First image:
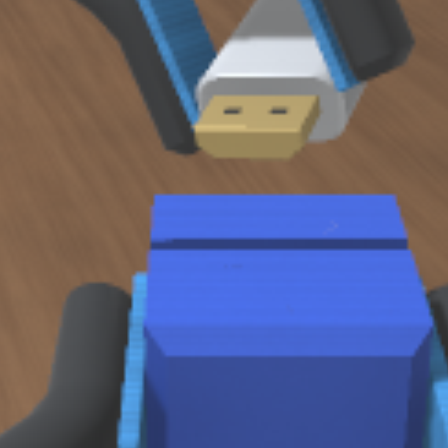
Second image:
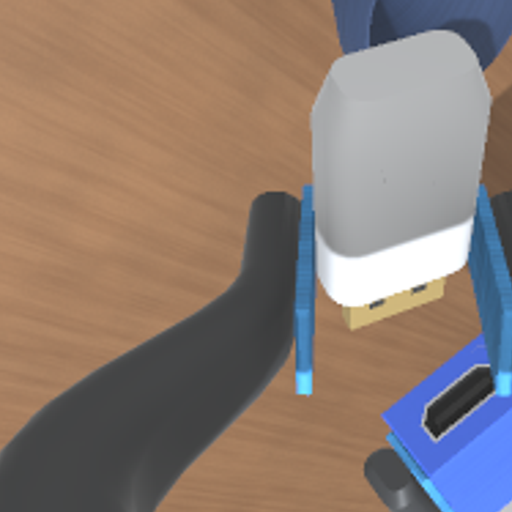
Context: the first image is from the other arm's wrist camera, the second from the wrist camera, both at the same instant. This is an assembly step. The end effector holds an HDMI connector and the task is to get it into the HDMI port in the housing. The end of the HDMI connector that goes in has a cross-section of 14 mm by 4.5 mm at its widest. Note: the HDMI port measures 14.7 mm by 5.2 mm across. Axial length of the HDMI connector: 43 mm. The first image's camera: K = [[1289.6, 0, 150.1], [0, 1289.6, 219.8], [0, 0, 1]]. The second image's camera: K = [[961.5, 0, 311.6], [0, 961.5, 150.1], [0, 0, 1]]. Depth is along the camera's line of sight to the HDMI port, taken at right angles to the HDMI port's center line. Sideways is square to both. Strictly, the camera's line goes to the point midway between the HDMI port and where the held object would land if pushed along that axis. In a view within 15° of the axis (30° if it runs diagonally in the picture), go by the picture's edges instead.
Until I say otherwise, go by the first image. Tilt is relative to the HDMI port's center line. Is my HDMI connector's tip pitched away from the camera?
Yes.

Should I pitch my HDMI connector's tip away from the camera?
No.

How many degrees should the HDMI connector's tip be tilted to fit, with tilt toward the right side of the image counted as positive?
20°

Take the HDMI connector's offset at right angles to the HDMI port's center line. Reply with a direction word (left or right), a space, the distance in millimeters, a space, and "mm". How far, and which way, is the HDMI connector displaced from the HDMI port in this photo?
left 1.6 mm

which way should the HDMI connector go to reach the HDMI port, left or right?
right

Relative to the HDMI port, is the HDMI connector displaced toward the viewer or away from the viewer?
Away from the viewer
